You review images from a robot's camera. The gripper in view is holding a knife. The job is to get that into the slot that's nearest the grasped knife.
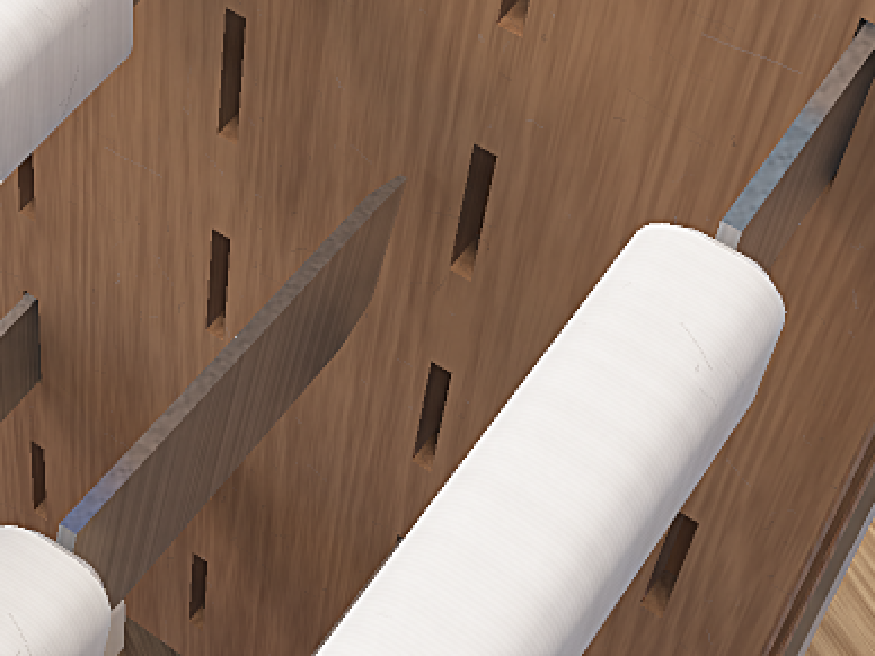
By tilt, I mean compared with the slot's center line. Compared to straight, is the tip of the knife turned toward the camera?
No
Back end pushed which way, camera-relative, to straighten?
Away from the camera.
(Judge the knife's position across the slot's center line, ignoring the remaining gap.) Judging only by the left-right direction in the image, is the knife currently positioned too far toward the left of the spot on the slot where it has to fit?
Yes
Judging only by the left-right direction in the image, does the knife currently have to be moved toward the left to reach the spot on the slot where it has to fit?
No
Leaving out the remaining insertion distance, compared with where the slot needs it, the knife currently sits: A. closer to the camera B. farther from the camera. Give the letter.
B
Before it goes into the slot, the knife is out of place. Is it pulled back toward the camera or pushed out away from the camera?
Pushed out
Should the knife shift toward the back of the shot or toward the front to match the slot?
Toward the front
